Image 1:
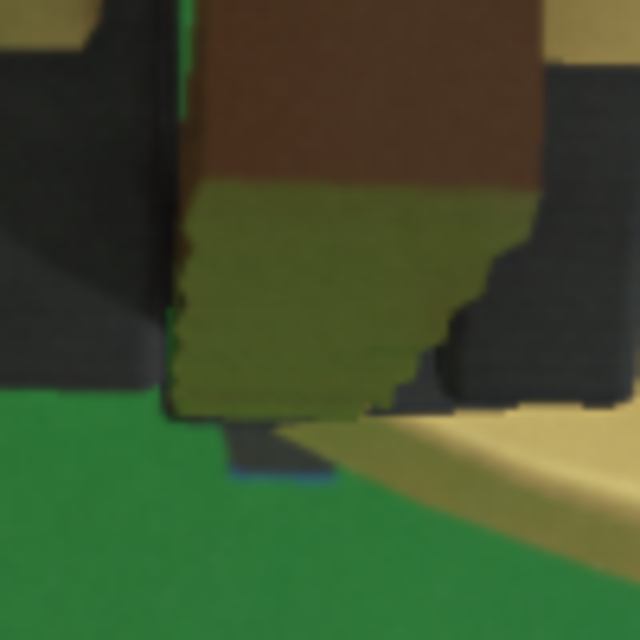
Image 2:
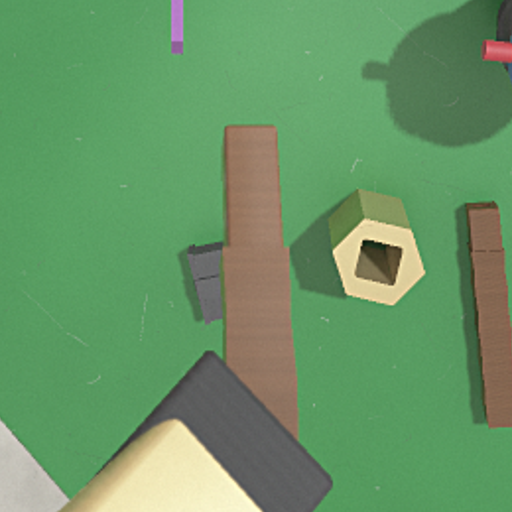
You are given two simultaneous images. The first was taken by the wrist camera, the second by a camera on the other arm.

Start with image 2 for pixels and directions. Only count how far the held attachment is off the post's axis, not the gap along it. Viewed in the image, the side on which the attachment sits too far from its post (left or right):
Right

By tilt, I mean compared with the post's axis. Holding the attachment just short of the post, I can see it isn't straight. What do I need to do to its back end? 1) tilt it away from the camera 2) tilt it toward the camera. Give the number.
1

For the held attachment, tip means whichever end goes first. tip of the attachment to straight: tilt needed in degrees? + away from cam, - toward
-3°
